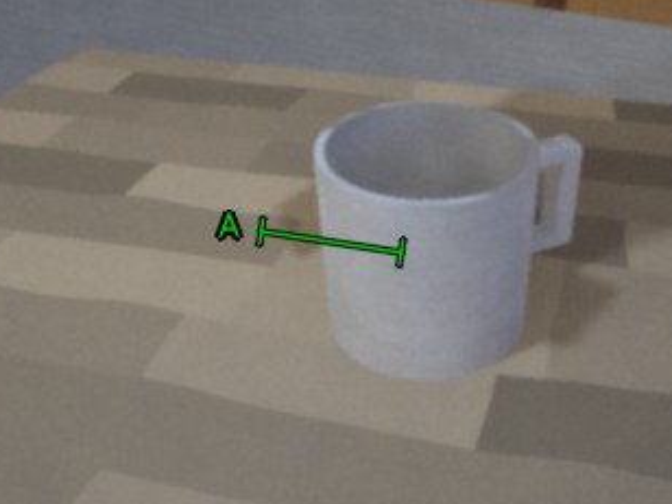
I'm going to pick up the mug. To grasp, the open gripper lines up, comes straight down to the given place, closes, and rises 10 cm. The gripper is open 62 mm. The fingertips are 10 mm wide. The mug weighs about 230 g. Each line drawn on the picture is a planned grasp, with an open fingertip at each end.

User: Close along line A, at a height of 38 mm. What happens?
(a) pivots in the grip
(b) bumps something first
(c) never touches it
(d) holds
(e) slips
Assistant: d
